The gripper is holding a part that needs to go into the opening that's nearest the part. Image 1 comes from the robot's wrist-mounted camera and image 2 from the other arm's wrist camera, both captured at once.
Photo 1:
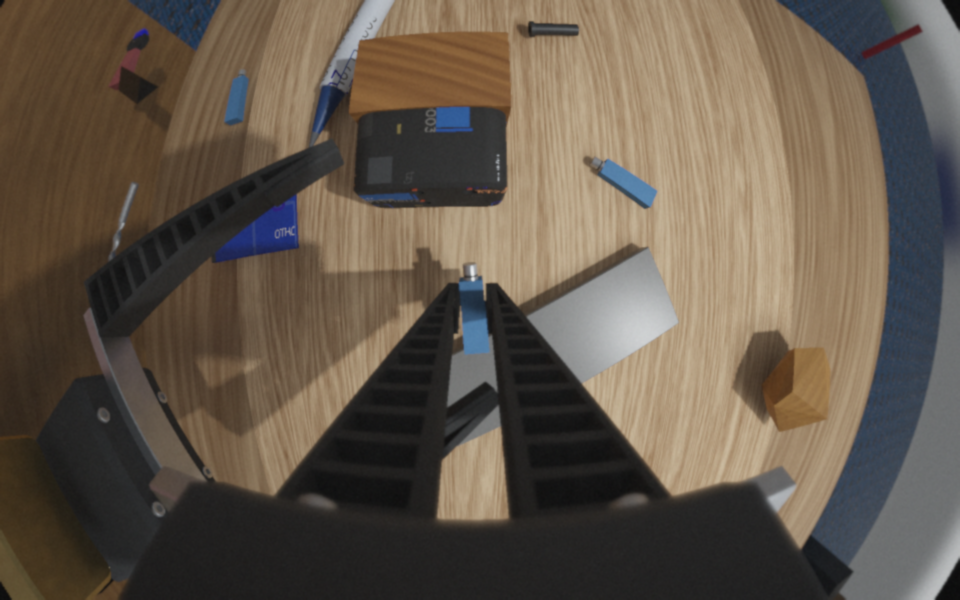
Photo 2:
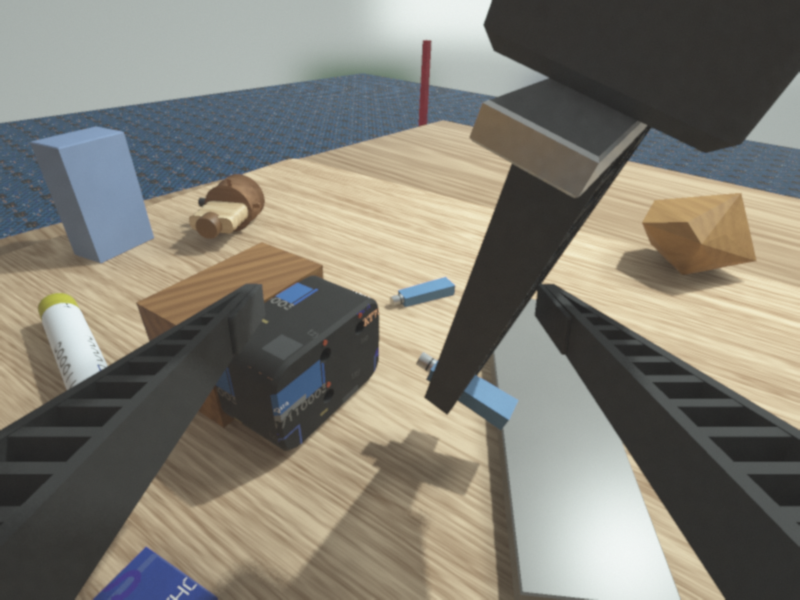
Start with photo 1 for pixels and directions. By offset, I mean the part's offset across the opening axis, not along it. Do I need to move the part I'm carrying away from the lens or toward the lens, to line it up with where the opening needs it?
I need to move it toward the lens.
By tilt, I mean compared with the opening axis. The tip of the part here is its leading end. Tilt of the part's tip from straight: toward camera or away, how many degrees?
Toward, 16°
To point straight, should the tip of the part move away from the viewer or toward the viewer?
away
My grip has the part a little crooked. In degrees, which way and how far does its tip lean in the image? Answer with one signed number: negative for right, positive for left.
5°
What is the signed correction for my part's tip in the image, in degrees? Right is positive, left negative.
5°
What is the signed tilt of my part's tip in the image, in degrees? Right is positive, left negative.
-5°
